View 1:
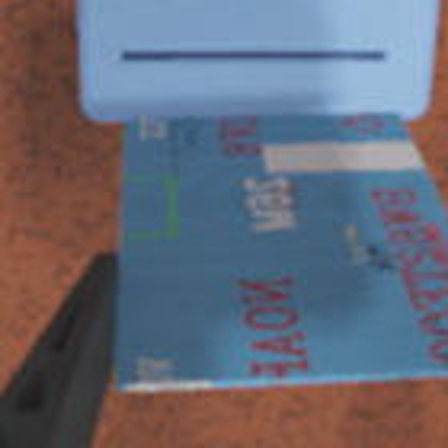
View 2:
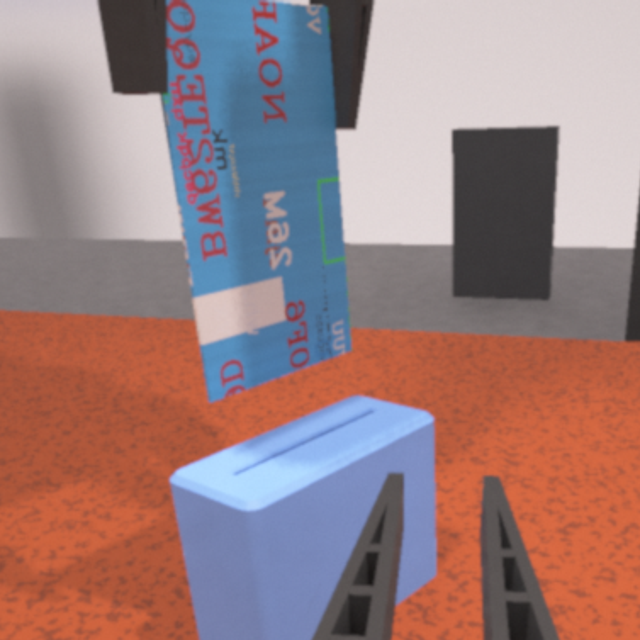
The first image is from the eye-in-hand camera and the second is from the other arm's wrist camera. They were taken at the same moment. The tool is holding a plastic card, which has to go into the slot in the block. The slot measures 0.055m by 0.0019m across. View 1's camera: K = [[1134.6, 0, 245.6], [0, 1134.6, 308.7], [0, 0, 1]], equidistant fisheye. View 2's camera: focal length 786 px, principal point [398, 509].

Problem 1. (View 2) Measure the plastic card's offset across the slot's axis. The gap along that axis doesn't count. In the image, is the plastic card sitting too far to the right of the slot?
No
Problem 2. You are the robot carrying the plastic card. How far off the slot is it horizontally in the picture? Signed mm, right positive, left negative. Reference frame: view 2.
-4.6 mm
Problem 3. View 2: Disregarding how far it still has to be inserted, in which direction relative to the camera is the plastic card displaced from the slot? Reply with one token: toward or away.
away
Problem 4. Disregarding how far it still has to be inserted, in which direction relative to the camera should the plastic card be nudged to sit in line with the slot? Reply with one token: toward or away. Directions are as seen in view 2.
toward
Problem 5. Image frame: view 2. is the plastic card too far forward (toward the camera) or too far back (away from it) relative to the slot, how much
too far back, 4.6 mm
